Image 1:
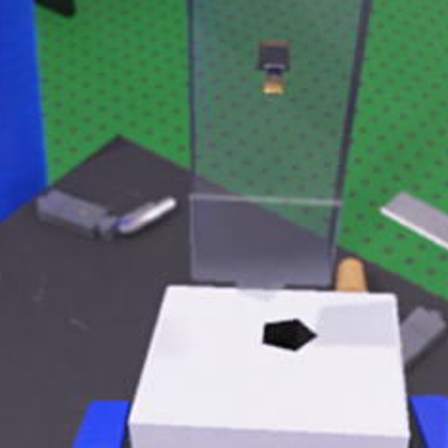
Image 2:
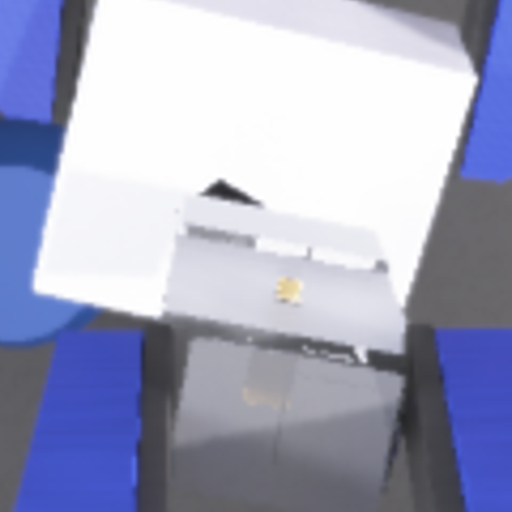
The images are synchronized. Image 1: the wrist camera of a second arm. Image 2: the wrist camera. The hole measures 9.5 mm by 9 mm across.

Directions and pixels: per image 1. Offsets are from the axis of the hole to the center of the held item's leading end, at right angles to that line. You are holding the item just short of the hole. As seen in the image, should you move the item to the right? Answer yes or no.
Yes
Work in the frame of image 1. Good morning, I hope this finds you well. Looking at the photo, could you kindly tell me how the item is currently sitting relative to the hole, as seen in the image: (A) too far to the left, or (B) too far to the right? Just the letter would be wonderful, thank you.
A
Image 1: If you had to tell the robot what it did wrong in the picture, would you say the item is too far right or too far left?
I'd say it's too far left.
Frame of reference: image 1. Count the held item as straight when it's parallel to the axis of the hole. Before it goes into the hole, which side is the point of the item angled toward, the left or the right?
It's angled toward the left.
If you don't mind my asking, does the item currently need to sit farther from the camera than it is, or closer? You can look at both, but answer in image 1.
farther
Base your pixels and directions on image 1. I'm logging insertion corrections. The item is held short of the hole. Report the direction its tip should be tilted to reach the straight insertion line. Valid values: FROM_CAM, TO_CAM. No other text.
TO_CAM
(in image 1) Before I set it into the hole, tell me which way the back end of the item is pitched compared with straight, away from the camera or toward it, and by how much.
Toward the camera by 12°
